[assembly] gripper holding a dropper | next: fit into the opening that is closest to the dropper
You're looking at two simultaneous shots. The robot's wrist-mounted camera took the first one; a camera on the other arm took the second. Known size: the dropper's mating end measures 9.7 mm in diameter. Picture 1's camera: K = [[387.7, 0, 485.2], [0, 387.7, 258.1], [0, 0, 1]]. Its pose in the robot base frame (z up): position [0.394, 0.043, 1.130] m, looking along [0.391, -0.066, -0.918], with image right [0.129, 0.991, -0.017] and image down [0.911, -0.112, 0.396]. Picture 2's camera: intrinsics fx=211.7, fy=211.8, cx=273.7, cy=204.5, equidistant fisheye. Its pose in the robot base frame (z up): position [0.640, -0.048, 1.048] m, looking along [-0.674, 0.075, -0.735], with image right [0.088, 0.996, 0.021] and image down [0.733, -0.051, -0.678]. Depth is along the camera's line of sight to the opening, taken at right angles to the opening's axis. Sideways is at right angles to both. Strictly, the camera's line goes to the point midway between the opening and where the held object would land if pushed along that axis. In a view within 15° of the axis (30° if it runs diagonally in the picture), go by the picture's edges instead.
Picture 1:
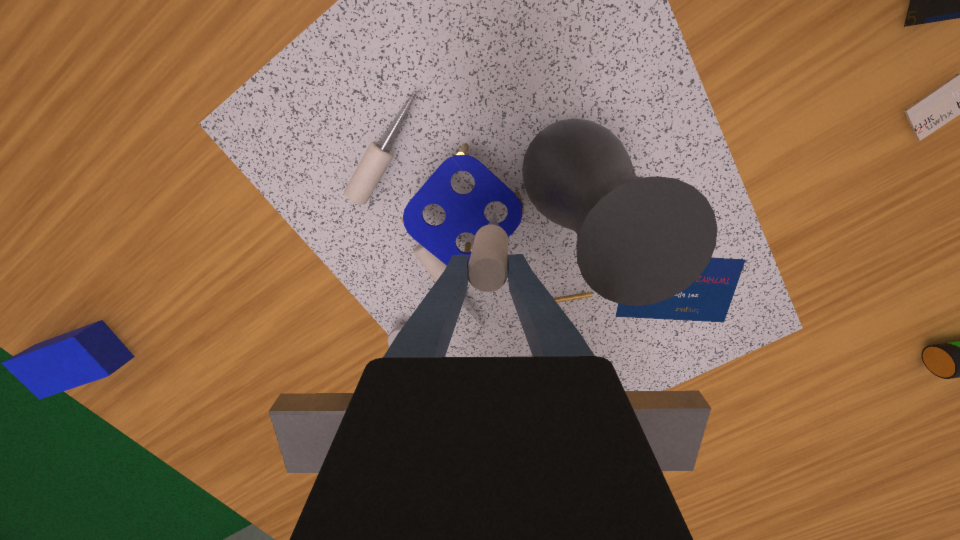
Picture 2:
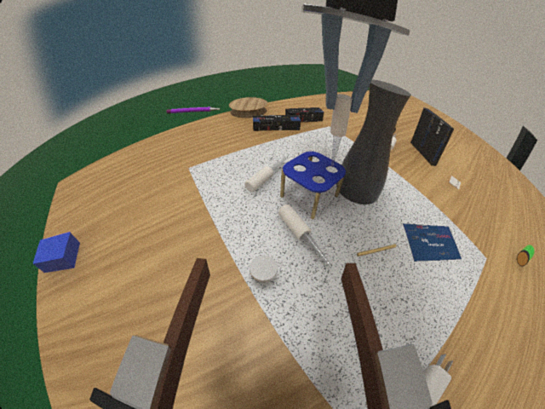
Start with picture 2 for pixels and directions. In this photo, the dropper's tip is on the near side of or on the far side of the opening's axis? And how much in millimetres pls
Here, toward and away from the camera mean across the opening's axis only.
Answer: near side, 0.6 mm
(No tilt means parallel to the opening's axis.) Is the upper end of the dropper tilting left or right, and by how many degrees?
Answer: Left, 2 degrees
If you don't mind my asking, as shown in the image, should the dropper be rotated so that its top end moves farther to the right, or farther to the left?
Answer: Its top end should move 2° farther to the right.
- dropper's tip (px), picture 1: [494, 214]
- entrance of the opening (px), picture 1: [495, 212]
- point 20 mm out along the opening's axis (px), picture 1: [496, 223]
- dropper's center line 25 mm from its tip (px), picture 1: [493, 228]
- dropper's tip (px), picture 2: [331, 167]
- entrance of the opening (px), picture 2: [332, 168]
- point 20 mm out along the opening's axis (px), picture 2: [335, 154]
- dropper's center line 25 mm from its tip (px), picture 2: [335, 148]
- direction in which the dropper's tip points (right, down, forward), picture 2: [0.02, 0.68, 0.73]
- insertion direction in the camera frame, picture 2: [-0.02, 0.68, 0.73]
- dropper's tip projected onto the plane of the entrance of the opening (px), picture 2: [331, 168]
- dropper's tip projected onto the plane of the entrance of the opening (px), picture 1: [494, 213]
